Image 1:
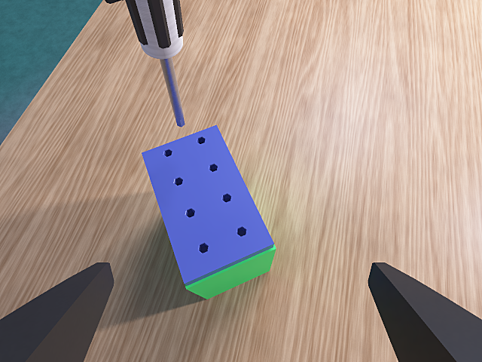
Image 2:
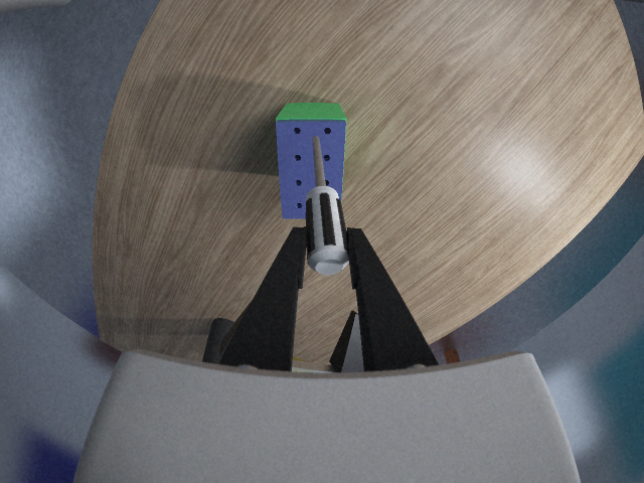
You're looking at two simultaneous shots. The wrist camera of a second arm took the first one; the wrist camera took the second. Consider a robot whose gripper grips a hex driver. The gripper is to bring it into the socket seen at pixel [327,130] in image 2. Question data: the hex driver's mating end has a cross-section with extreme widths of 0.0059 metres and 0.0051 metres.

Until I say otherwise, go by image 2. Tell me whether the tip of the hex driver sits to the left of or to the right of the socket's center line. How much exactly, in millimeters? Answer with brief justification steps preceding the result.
Tip at (315, 138), socket at (327, 130)
Gap along the axis ≈ 25.8 mm
Pushed straight in, it lands at (315, 130)
Its miss has a component of 11.4 px to the left
Scale that way ≈ 1.17 px/mm
Offset = 11.4 / 1.17 = 9.7 mm
Answer: 9.7 mm left
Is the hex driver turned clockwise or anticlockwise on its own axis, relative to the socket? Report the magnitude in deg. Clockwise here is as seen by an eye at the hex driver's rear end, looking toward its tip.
Hard to tell from this view: somewhere between 9° clockwise and 27° anticlockwise. A closer look or another angle would help.
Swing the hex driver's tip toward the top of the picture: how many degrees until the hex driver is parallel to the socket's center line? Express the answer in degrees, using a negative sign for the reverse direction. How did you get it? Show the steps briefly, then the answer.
Tip at (315, 138)
50 mm back along its center line: (319, 175)
If it were straight, that would be at (315, 162)
The difference has a component of 13.7 px toward the bottom of the picture
At about 1.51 px/mm, that's 13.7 / 1.51 = 9.1 mm
Its rear end leans asin(9.1 / 50) = 10° that way, so its tip points toward the top of the picture
Answer: -10
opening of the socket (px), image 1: (201, 140)
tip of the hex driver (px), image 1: (180, 123)
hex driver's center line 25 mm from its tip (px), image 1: (176, 102)
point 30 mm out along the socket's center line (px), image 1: (193, 114)
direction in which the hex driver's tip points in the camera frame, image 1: [-0.08, 0.30, 0.95]
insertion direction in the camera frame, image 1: [0.04, 0.43, 0.90]
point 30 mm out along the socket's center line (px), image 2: (328, 140)
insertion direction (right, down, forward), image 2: [-0.02, -0.62, 0.78]
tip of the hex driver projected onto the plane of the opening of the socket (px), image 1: (188, 144)
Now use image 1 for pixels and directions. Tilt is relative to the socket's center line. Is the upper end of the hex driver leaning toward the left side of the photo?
No
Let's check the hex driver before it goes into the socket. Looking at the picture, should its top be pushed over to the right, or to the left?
Left
